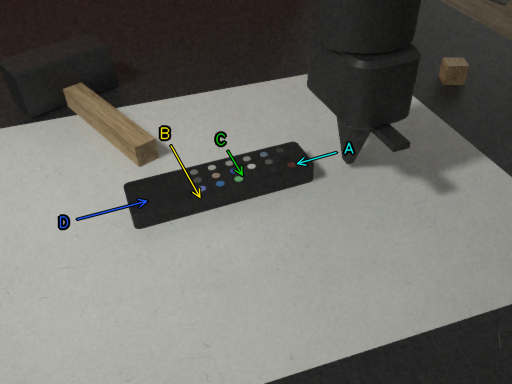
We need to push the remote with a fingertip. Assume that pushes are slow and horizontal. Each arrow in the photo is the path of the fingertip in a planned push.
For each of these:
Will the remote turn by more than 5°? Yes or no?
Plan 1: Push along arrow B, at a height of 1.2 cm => Yes
